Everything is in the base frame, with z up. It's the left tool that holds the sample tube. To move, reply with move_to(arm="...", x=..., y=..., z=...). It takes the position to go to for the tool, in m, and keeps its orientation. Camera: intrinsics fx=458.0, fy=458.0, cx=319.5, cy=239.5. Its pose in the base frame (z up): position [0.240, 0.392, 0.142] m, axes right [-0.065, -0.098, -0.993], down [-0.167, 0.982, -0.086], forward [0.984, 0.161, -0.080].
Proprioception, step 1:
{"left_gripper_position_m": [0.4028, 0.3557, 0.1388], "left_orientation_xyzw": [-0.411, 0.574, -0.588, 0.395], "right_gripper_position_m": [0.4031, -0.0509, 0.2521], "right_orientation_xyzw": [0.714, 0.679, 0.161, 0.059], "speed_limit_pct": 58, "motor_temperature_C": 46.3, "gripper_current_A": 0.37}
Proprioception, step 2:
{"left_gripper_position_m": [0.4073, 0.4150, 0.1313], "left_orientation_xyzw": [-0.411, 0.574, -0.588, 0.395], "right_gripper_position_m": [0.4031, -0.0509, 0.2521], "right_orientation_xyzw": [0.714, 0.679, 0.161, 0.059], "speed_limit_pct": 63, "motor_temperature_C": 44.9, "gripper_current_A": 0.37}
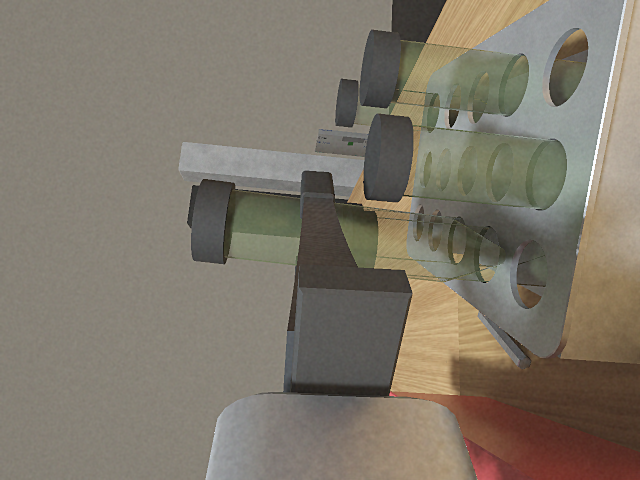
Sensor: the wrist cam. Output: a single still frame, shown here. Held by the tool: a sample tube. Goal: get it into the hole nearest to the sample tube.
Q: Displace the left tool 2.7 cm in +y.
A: move_to(arm="left", x=0.4073, y=0.4420, z=0.1313)
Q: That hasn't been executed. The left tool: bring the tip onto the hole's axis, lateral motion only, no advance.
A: move_to(arm="left", x=0.4009, y=0.4196, z=0.1313)
